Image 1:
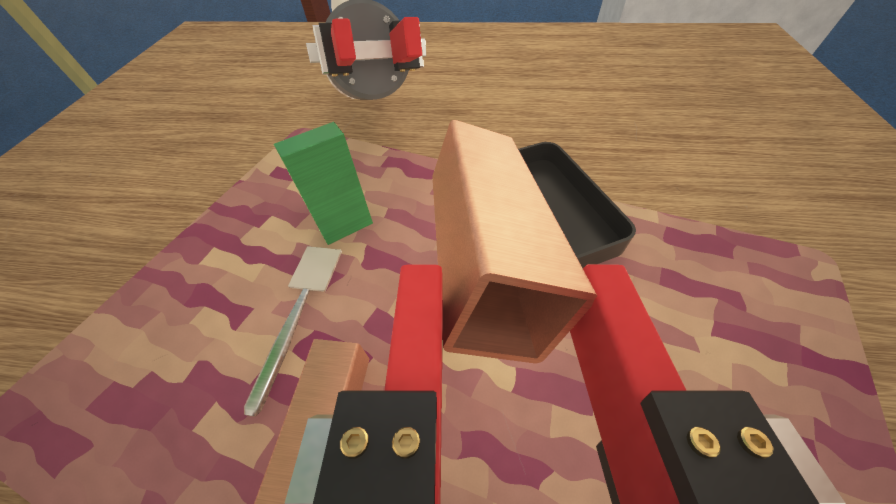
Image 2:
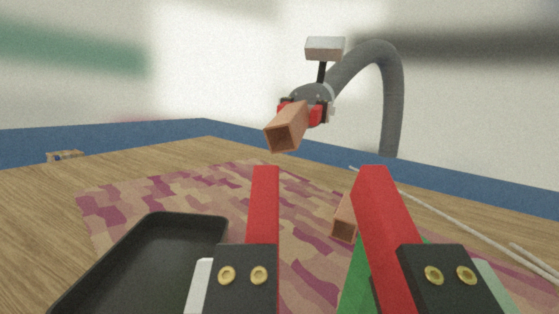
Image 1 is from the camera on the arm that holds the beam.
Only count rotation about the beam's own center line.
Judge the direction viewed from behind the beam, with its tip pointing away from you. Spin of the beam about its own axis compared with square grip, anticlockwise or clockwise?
clockwise
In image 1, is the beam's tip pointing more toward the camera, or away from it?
away
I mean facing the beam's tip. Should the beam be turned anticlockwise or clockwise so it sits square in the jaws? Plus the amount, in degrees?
clockwise, 18 degrees
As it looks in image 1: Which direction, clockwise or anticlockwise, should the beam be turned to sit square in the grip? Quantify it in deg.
anticlockwise, 18 degrees
